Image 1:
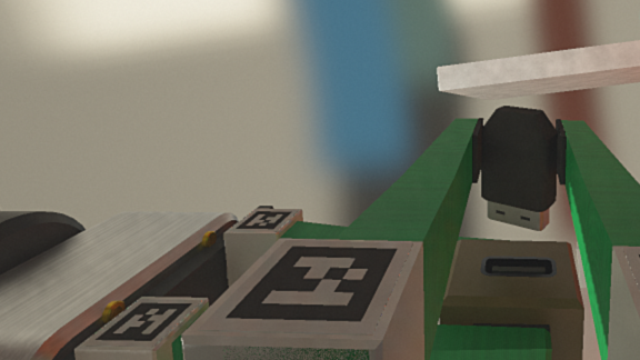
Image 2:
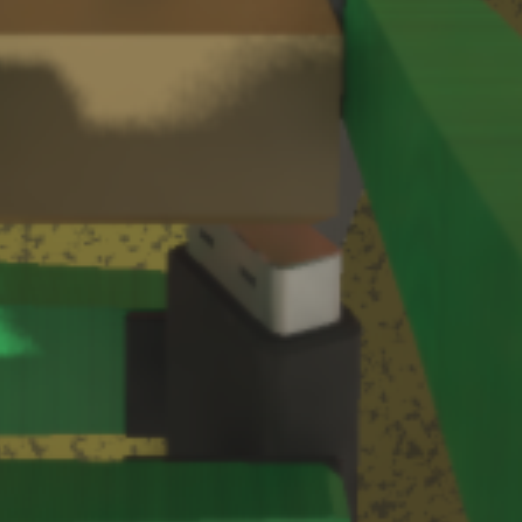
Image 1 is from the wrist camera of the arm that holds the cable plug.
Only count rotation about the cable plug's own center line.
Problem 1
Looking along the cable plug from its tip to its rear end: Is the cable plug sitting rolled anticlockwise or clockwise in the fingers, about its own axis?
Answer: anticlockwise

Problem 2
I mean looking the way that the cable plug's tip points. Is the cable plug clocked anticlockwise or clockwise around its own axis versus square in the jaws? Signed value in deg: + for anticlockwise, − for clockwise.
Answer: -25

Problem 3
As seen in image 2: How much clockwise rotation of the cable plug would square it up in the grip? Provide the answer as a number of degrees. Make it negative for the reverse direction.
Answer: 25

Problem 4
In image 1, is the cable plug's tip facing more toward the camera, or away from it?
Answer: away
